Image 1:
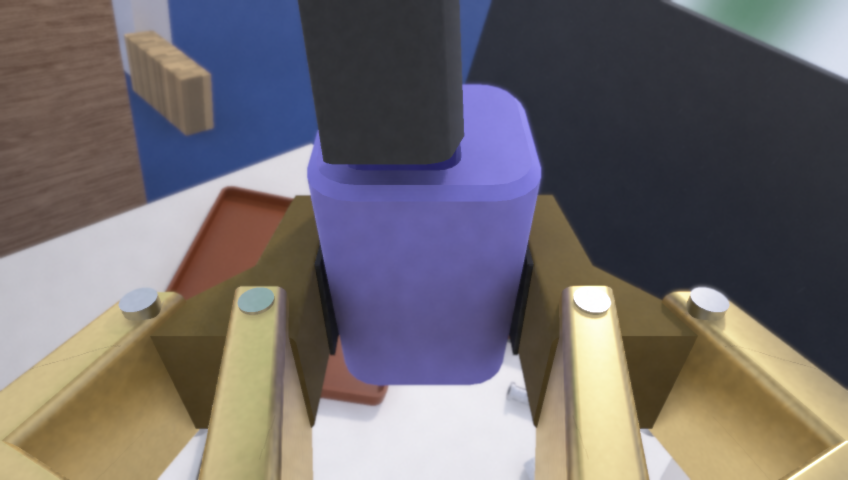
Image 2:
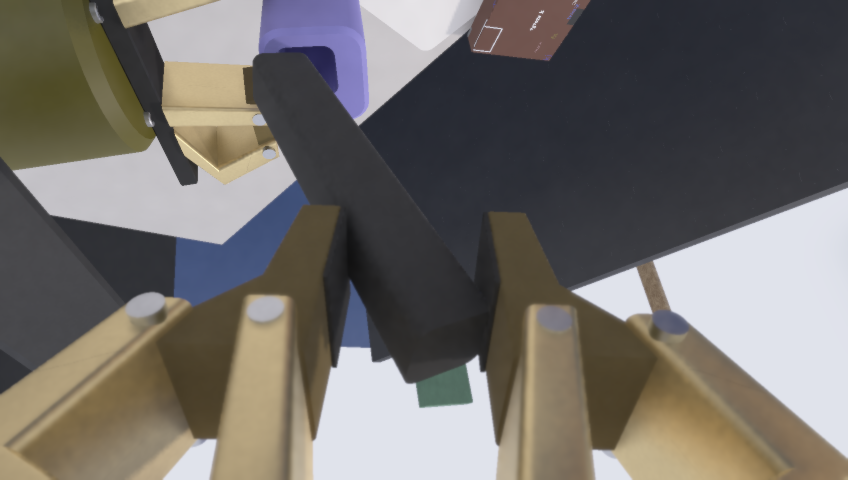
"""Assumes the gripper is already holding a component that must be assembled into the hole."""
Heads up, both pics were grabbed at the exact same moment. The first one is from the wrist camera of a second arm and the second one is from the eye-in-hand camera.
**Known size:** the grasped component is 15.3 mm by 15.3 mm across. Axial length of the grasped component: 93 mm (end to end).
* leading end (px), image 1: [397, 146]
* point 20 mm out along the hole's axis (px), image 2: [309, 117]
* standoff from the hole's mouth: 3.2 mm

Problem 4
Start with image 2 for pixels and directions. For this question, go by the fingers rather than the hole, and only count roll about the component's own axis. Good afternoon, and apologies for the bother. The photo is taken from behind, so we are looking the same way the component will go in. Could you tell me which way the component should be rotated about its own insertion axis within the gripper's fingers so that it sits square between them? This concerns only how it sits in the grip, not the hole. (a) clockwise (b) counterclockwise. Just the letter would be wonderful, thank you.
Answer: b

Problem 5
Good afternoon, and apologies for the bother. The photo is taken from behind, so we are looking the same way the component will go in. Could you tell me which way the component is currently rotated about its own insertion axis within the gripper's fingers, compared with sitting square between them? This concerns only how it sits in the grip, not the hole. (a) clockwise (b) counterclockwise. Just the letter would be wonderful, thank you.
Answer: a
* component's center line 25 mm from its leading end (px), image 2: [311, 128]
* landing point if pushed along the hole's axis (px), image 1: [398, 167]

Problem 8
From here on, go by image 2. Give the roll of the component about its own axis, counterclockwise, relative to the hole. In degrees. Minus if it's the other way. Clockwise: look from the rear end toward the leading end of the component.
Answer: -12.2

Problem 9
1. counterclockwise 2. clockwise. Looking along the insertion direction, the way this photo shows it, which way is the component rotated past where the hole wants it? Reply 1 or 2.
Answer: 2

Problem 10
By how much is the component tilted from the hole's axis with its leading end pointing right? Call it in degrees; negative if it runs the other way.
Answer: -18.1

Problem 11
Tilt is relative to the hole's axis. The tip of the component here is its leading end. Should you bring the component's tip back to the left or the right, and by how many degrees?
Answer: The right, 18.1°

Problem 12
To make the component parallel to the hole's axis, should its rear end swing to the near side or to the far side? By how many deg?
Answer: far side, 7.6°
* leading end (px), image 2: [281, 79]
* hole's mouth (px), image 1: [402, 136]

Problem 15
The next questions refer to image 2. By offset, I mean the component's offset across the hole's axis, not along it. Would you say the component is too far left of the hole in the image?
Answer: Yes
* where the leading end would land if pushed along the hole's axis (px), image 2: [281, 72]
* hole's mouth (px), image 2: [308, 72]
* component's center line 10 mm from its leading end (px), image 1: [389, 60]
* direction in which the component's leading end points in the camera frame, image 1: [0.07, 0.90, 0.42]

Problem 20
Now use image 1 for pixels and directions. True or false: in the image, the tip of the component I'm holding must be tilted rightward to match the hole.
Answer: False

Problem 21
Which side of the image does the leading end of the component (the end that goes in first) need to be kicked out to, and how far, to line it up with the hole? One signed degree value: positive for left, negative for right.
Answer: 2.9°
